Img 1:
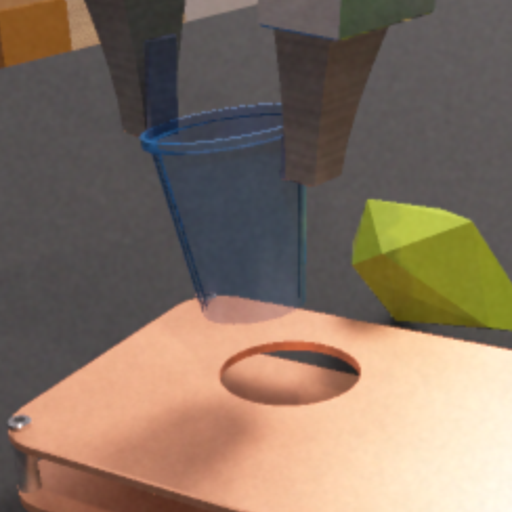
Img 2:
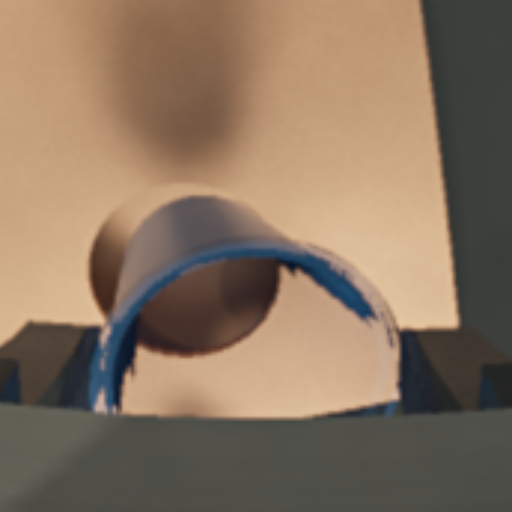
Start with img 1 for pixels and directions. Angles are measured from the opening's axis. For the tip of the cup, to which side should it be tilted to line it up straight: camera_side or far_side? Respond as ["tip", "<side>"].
["tip", "far_side"]

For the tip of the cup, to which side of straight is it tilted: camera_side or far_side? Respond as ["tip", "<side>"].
["tip", "camera_side"]

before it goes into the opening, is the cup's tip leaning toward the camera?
yes

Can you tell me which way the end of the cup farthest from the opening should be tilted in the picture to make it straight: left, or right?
Right

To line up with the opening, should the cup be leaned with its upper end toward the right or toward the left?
Its upper end should be leaned toward the right.

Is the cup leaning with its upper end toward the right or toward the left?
Its upper end is leaning toward the left.

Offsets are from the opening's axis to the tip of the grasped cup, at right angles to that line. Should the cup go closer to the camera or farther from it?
Farther

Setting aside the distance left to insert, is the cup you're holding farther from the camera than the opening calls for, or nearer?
Nearer

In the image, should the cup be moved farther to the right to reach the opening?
Yes
